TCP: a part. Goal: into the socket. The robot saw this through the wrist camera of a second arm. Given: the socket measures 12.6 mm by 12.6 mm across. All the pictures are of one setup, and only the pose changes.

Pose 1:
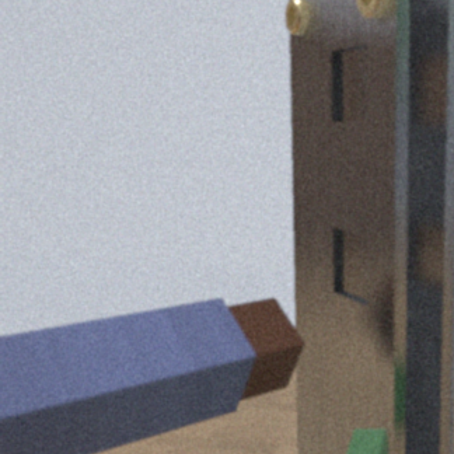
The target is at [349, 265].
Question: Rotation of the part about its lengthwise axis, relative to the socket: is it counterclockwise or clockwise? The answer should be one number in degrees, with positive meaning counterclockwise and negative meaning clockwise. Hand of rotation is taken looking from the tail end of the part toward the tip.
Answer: -33

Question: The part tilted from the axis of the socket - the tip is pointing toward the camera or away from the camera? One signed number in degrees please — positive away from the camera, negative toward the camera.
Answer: 6

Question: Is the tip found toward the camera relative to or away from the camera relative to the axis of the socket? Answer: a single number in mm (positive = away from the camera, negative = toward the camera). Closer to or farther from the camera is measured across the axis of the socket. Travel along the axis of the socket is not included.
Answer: 9.4

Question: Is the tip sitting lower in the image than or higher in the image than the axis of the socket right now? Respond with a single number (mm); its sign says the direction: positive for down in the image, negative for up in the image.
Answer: 11.8

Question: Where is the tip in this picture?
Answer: [282, 342]

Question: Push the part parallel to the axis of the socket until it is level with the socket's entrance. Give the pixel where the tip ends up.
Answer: [335, 331]

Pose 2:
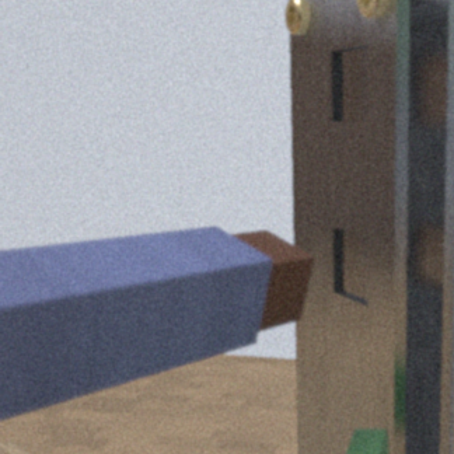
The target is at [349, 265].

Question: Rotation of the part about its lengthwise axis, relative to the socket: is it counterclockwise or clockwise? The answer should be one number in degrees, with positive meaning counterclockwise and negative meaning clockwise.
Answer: -16

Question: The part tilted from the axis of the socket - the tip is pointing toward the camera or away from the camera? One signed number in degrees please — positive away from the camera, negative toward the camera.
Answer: 18

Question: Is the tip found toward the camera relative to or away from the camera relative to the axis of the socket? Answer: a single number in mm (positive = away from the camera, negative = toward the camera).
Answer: 0.1

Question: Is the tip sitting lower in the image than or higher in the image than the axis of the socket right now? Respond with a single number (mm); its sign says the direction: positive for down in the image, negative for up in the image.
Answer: 0.0

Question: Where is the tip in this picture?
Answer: [285, 274]

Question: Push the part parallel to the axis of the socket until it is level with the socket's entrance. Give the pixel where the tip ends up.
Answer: [349, 266]

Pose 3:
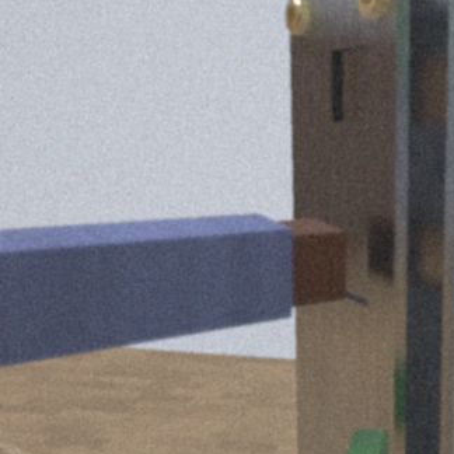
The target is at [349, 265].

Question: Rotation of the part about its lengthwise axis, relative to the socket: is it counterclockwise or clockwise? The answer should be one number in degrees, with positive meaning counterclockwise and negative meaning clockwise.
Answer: -4

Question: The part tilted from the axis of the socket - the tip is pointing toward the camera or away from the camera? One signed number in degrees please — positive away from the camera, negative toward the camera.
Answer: 0

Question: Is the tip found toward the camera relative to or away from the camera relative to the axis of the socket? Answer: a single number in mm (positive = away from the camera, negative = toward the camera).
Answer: -3.2

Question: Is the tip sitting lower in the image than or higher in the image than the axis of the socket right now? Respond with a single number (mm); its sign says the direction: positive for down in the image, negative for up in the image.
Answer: -1.9

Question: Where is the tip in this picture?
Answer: [330, 257]

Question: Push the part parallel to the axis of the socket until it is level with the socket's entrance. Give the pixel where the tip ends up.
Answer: [357, 254]

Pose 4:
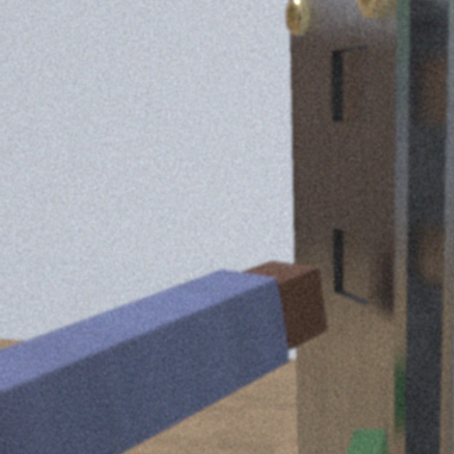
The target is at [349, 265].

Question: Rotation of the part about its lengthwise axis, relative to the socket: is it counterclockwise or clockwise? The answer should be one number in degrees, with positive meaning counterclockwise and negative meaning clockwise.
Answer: 0

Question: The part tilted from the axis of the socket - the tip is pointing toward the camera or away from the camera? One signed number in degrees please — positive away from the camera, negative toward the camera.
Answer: 15

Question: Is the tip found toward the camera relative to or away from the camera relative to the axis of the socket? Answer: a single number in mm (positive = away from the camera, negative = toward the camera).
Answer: 3.6

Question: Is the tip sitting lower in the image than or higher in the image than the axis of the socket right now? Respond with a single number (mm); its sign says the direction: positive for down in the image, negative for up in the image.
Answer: 3.9

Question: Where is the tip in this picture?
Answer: [301, 293]

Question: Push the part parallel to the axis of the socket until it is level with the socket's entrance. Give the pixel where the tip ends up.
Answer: [343, 287]
